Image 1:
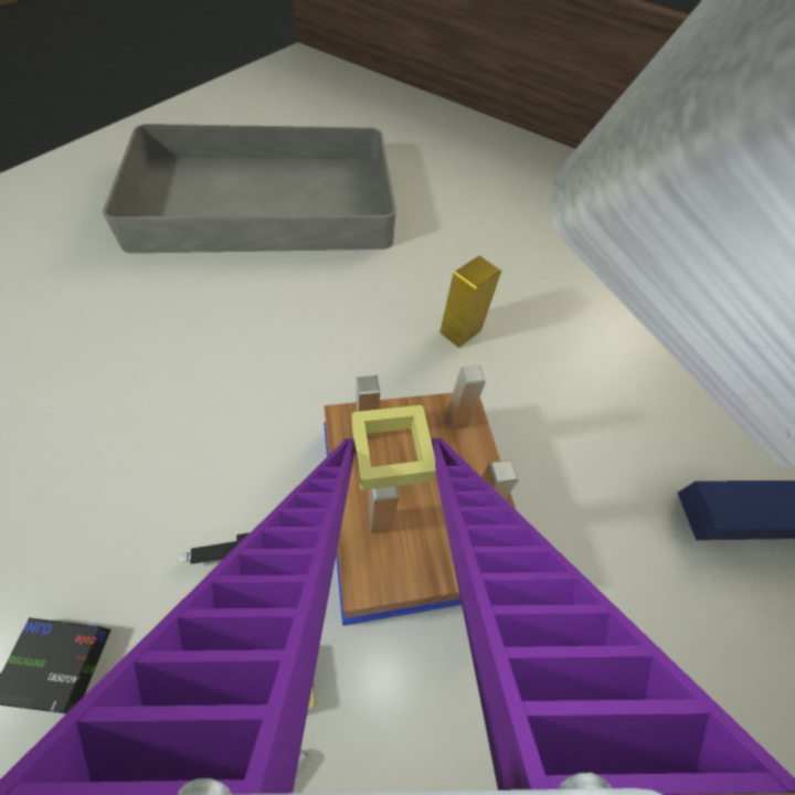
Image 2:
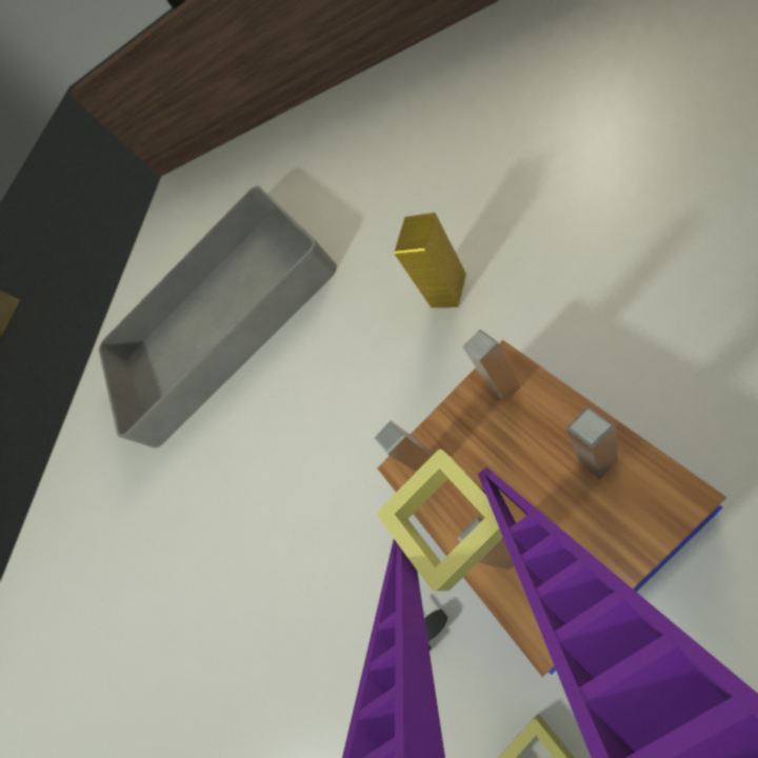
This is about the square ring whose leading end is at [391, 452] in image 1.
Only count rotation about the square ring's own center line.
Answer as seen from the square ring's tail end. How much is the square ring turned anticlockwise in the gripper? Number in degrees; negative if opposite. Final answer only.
9

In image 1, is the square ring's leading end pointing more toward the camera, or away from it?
Away

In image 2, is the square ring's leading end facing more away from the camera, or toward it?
Away
